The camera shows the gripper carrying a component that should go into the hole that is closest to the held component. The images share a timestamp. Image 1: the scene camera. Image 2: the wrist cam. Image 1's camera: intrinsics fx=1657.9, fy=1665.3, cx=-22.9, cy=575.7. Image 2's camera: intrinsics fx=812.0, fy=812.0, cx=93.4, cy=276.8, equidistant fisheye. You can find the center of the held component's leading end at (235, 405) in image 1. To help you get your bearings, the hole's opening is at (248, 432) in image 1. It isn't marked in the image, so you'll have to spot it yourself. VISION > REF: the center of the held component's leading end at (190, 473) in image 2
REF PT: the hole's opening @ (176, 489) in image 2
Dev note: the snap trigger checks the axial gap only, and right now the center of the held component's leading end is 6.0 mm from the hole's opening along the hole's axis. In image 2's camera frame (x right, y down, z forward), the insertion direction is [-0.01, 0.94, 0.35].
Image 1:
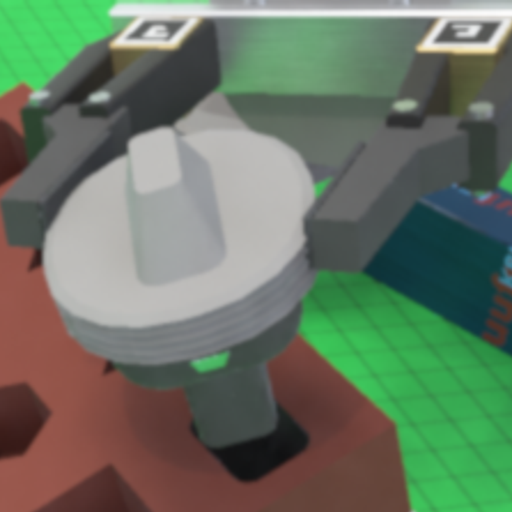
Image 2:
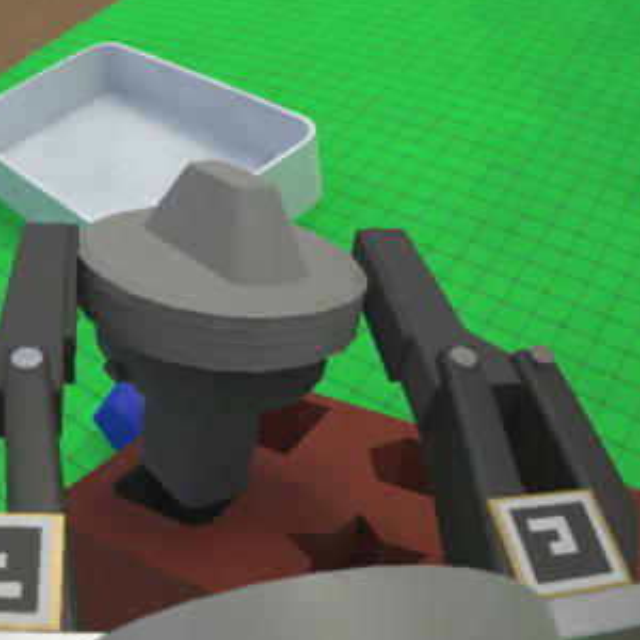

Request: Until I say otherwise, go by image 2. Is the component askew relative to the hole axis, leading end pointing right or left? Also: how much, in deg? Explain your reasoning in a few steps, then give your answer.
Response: Leading end at (190, 473)
50 mm back along its center line: (220, 261)
If it were straight, that would be at (206, 257)
The difference has a component of 14.3 px right
At about 5.16 px/mm, that's 14.3 / 5.16 = 2.8 mm
Its rear end leans asin(2.8 / 50) = 3° that way, so its leading end points left
Answer: left, 3 degrees

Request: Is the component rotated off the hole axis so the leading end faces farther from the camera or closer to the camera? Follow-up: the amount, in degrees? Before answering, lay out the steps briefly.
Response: If it were straight, the component would be seen about 56° from end-on
It's seen about 54° from end-on
Its rear end leans 56 - 54 = 2° closer to the camera, so its leading end points farther from the camera
Answer: farther, 2 degrees

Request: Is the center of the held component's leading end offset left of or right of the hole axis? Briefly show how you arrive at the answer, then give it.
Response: Leading end at (190, 473), hole at (176, 489)
Gap along the axis ≈ 6.0 mm
Pushed straight in, it lands at (189, 495)
Its miss has a component of 13.5 px right
Scale that way ≈ 4.45 px/mm
Offset = 13.5 / 4.45 = 3.0 mm
Answer: right

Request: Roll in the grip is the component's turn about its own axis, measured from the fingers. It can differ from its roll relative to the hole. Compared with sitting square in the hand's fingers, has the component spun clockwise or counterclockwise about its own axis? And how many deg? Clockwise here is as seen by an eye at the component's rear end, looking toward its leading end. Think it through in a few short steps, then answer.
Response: Across its leading end, its midline runs from (160, 482) to (220, 464)
Square in the fingers, that would run from (154, 472) to (226, 474)
So it's rolled about 27° counterclockwise
Answer: counterclockwise, 27 degrees

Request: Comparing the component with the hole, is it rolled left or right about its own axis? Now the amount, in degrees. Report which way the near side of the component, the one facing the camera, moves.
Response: left, 25 degrees

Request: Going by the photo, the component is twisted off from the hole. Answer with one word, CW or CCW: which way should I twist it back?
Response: CCW
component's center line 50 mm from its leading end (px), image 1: (177, 230)
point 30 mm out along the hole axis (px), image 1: (222, 338)
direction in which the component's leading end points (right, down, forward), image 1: [0.34, 0.62, 0.71]
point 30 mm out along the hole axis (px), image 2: (184, 372)
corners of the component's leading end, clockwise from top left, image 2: (134, 455), (193, 439), (249, 491), (187, 511)
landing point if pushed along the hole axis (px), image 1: (240, 423)
